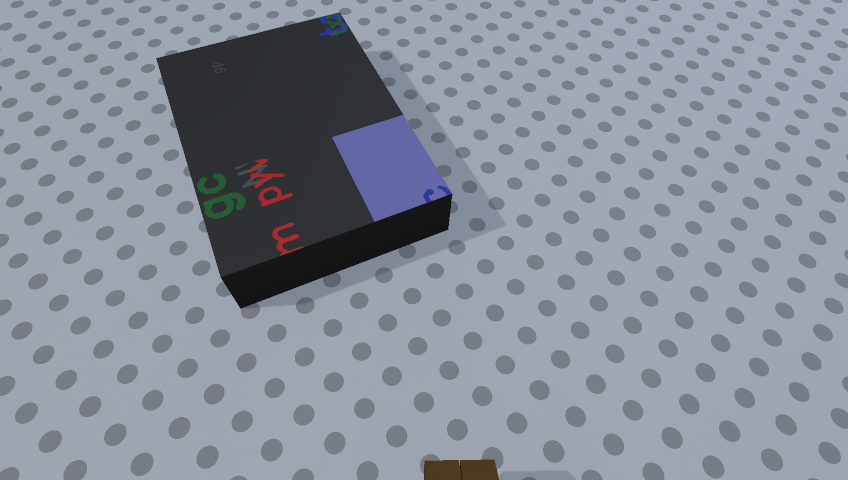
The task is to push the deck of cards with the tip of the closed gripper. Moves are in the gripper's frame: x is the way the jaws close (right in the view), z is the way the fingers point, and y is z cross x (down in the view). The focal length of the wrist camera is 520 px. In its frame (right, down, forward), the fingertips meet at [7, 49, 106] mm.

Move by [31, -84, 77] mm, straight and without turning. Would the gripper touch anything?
No
